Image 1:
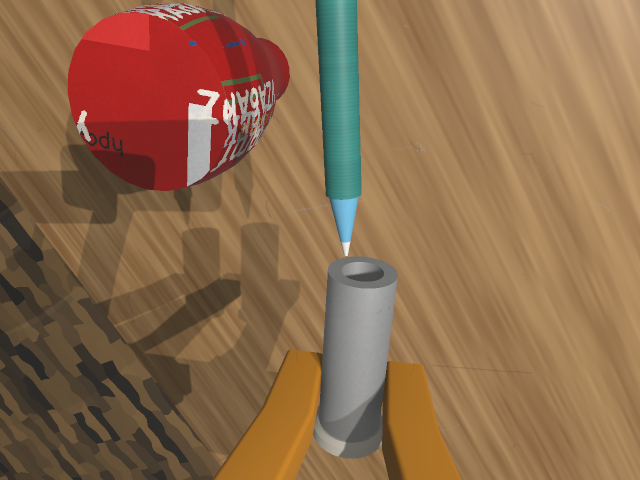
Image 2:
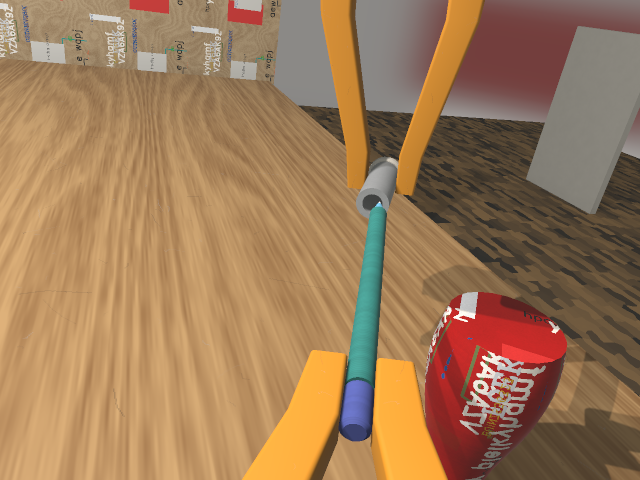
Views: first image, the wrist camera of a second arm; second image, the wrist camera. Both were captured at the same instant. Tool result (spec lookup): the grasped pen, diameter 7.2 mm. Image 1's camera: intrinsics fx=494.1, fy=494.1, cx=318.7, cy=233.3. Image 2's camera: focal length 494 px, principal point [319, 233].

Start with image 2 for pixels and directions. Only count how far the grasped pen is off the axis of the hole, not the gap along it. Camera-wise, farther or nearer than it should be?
Nearer

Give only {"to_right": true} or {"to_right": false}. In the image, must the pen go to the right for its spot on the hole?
{"to_right": false}

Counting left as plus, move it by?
3 mm

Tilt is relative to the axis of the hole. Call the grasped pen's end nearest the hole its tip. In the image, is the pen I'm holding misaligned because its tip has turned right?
No

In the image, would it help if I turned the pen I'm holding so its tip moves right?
Yes
